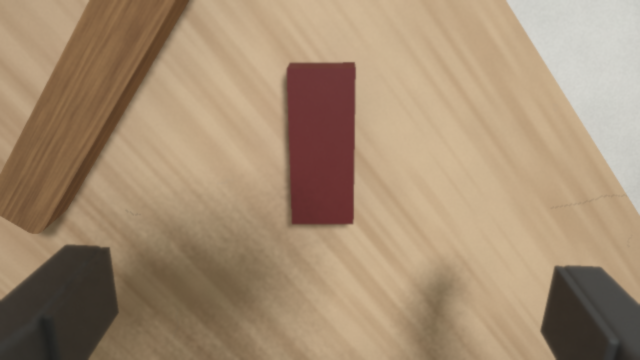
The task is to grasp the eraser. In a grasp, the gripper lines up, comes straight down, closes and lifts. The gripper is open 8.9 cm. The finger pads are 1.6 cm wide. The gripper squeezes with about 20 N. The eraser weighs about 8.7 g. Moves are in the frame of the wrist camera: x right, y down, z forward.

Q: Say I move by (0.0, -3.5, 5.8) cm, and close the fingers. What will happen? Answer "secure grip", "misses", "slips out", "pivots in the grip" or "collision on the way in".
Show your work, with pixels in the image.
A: Open fingertips: (187, 134) and (467, 144)
Their height above the table: 0.3 cm
Way in: clear.
The fingers overlap it by 0.8 cm from their tips.
Width at the pads: 1.9 cm
Once gripped, the pads press on it head-on.
Weight: about 8.7 g
Center of mass: (322, 145), 0.1 cm horizontally from the middle of where it's gripped
The pads can hold that.
Answer: secure grip
